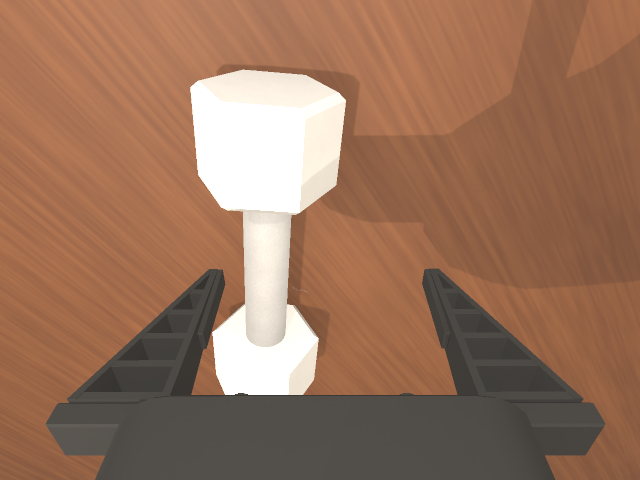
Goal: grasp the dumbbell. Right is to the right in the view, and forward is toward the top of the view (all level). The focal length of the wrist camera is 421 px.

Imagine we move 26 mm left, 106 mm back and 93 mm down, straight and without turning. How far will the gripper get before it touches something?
About 129 mm

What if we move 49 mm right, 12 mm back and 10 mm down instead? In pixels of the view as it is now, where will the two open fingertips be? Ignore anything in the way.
(364, 283) and (544, 283)

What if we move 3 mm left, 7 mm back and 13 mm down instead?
(225, 267) and (405, 267)

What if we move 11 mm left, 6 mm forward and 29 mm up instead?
(161, 325) and (407, 324)

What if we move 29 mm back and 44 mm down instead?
(250, 263) and (395, 263)

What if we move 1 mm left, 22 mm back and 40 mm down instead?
(244, 258) and (395, 257)

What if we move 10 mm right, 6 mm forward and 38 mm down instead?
(266, 205) and (431, 205)

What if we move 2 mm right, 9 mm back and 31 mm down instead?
(245, 244) and (408, 244)

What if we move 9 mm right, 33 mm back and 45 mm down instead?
(270, 269) and (413, 269)
